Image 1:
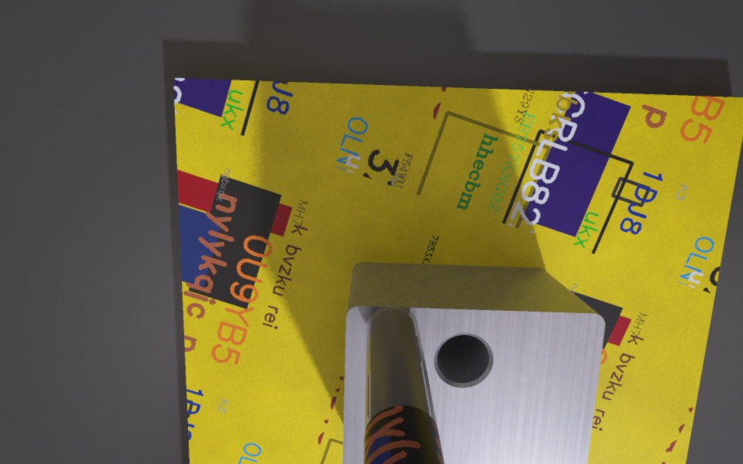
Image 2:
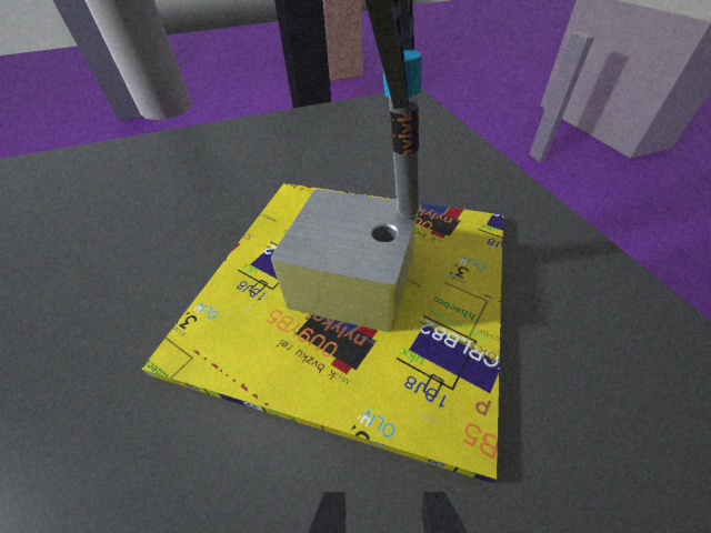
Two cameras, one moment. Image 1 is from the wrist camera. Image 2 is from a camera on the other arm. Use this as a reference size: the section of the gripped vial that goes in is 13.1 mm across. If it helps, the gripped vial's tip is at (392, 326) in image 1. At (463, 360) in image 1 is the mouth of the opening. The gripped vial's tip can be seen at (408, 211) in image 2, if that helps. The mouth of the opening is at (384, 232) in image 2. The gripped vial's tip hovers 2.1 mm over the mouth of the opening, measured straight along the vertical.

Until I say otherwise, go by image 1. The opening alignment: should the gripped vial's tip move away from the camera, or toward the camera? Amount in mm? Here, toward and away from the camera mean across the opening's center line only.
14.9 mm away
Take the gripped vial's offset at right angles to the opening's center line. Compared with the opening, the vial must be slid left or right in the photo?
Right
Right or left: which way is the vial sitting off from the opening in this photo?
left
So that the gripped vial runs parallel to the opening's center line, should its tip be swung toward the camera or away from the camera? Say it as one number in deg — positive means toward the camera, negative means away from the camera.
-6
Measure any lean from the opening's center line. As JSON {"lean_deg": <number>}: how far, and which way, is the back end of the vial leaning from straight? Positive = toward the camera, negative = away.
{"lean_deg": -6}
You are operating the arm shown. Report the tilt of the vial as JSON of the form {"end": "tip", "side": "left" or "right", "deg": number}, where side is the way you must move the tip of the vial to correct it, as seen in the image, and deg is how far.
{"end": "tip", "side": "left", "deg": 2}
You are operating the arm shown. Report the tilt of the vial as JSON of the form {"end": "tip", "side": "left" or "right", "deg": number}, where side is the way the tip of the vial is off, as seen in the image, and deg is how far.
{"end": "tip", "side": "right", "deg": 2}
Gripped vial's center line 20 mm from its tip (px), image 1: (396, 372)
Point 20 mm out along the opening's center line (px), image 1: (480, 402)
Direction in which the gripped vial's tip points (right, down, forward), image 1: [0.00, -0.30, 0.95]
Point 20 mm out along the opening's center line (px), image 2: (385, 203)
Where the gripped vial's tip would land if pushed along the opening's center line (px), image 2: (408, 214)
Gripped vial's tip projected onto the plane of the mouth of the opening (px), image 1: (392, 323)
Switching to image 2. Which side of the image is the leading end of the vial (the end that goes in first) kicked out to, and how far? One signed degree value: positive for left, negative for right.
-6°
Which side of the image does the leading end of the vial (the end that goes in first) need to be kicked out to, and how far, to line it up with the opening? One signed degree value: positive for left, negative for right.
6°
